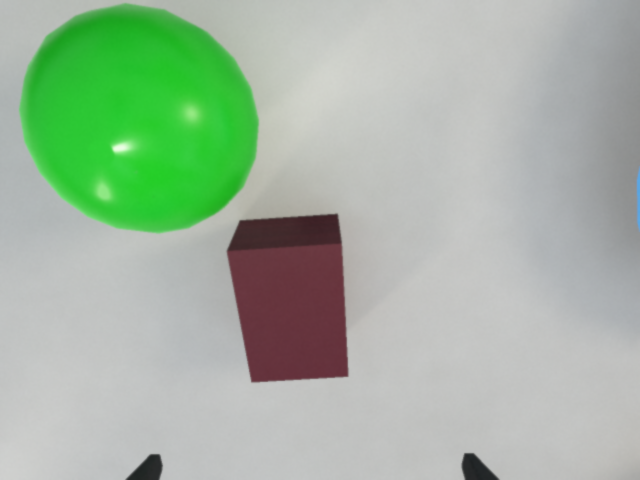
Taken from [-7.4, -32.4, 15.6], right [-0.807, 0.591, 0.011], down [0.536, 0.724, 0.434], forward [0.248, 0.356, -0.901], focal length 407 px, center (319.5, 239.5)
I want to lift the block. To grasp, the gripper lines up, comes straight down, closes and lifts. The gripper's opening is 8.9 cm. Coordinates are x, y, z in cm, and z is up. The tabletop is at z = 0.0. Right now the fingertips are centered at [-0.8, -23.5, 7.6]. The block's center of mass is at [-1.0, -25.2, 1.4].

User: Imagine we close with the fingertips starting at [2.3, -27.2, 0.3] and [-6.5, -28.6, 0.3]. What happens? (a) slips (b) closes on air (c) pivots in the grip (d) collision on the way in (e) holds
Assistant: a
